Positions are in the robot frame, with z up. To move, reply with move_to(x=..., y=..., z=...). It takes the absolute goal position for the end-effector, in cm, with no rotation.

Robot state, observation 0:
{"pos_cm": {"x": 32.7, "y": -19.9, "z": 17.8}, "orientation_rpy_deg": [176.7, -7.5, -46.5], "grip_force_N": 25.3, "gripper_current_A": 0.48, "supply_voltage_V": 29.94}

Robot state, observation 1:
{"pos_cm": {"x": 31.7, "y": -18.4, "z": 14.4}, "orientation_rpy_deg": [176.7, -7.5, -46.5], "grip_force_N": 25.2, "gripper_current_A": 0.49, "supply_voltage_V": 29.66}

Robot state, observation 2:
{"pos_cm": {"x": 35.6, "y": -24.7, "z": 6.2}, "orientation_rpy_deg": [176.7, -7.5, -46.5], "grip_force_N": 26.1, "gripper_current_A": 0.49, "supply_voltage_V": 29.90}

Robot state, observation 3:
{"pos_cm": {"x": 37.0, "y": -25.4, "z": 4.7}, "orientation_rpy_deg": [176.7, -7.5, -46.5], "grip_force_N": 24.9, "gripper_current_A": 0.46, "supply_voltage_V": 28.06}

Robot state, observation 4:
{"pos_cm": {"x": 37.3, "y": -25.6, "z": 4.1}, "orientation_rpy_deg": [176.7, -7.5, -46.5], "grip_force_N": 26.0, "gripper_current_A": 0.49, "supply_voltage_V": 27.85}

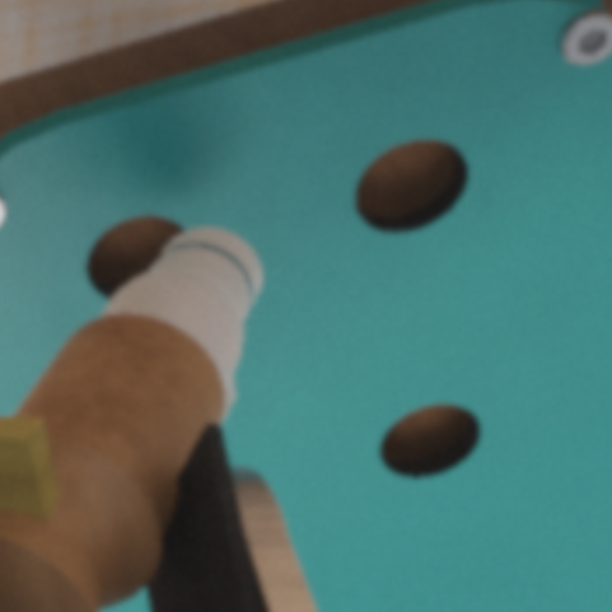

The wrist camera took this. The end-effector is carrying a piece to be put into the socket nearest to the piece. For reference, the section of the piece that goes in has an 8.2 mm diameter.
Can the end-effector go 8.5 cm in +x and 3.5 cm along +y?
move_to(x=45.8, y=-22.1, z=4.1)
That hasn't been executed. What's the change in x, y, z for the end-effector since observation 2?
{"x": 1.7, "y": -0.9, "z": -2.1}
